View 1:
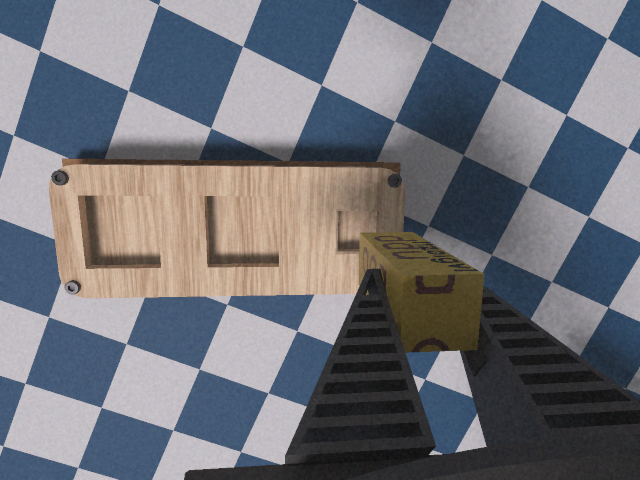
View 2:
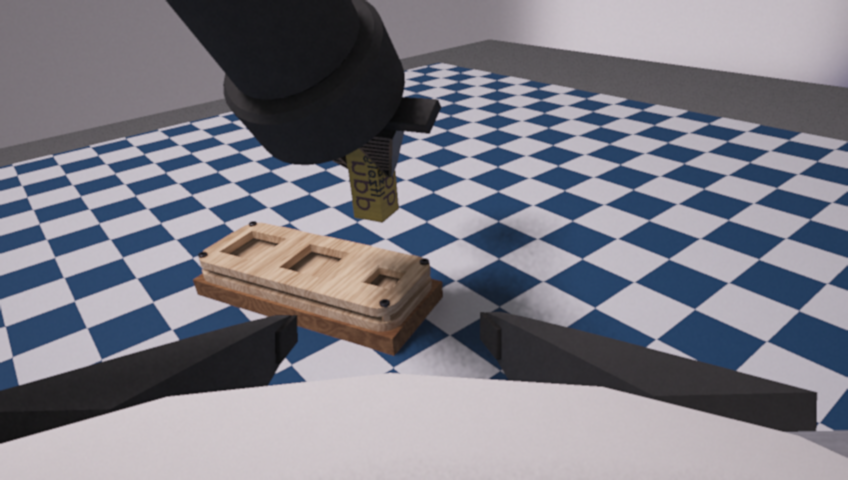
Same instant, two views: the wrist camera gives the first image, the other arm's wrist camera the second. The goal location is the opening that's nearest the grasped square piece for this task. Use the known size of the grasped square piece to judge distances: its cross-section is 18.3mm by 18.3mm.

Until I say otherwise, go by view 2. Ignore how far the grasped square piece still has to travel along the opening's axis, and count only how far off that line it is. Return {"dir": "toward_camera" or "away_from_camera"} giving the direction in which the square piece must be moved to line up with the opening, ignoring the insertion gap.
{"dir": "away_from_camera"}
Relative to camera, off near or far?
Near
